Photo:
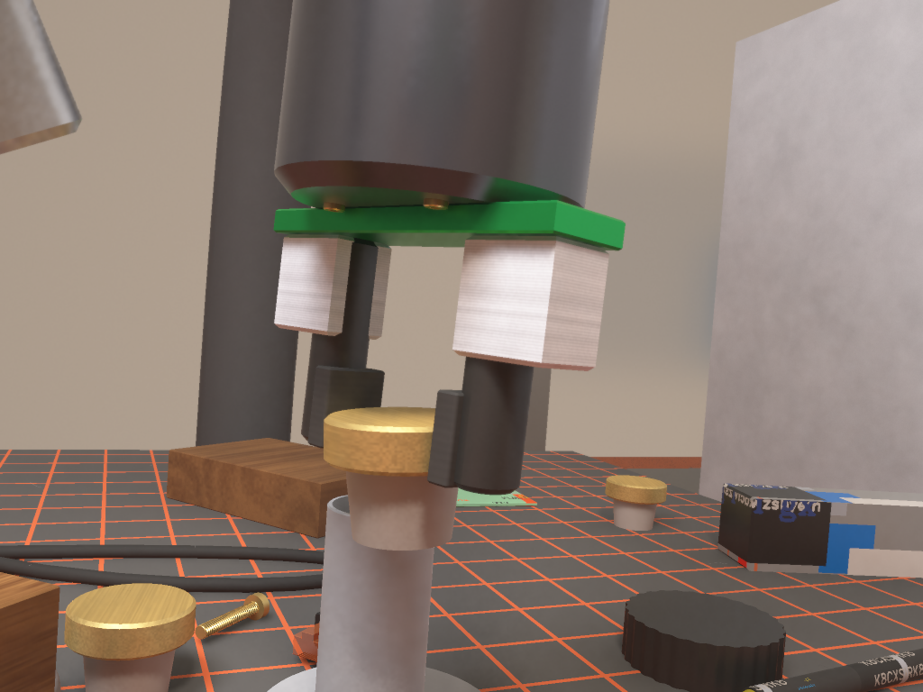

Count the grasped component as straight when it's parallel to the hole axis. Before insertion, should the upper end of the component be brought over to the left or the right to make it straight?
right

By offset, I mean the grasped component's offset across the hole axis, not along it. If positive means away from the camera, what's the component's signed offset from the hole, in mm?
-32.0 mm

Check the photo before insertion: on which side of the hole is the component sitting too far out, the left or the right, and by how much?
The right, 5.4 mm

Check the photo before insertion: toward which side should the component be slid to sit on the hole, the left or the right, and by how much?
The left, 5.4 mm

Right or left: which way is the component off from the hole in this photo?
It's off to the right.
